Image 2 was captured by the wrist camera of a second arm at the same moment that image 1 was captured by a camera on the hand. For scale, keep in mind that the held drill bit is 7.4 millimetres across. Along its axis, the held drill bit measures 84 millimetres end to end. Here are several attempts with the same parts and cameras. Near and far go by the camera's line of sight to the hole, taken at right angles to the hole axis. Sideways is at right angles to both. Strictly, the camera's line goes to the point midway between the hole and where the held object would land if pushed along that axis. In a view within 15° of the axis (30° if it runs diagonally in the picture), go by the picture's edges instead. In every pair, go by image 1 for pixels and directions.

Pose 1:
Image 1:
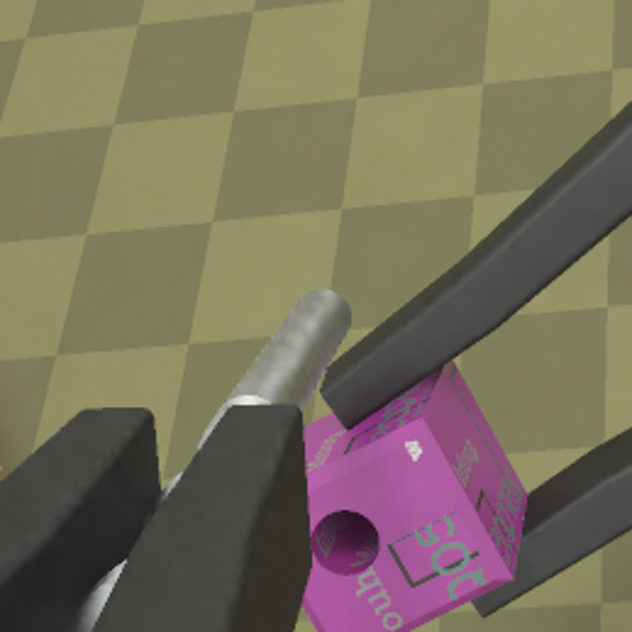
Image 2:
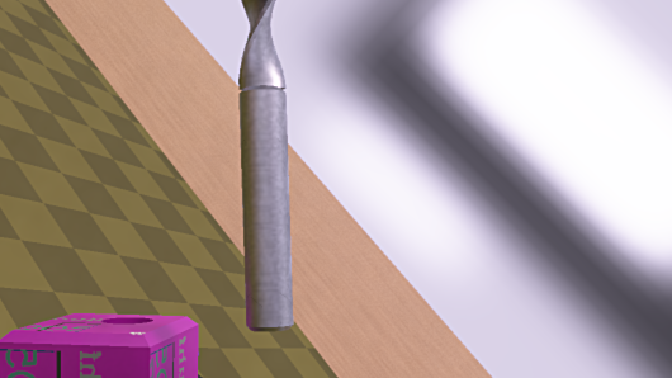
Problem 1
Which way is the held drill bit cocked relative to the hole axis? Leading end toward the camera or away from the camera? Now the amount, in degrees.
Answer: toward, 3°
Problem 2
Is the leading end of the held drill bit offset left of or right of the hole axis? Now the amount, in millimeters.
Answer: left, 17.2 mm
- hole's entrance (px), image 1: (345, 542)
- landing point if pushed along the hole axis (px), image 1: (325, 313)
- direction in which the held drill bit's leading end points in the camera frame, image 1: [-0.02, -0.19, 0.98]
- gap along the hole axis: 1.0 mm

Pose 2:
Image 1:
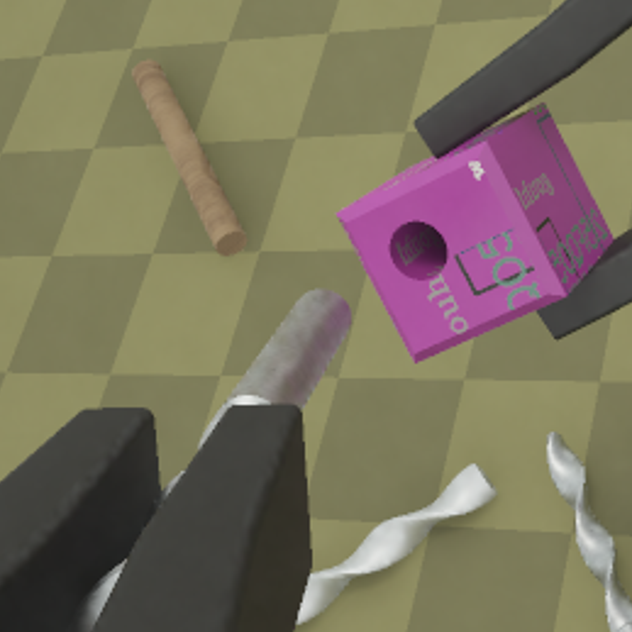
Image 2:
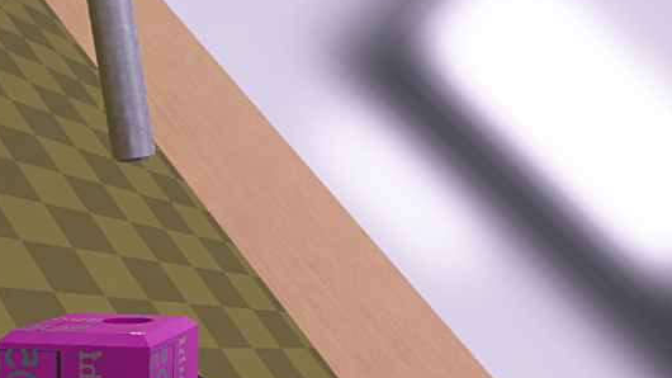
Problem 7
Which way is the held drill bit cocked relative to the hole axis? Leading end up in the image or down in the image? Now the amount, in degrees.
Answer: down, 1°
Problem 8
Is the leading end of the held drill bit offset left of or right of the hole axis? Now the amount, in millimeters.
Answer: left, 1.8 mm
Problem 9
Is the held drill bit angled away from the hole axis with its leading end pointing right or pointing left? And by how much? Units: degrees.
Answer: left, 13°
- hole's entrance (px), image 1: (418, 250)
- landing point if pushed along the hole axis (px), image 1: (406, 251)
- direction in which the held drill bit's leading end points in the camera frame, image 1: [-0.02, -0.19, 0.98]
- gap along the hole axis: 28.5 mm
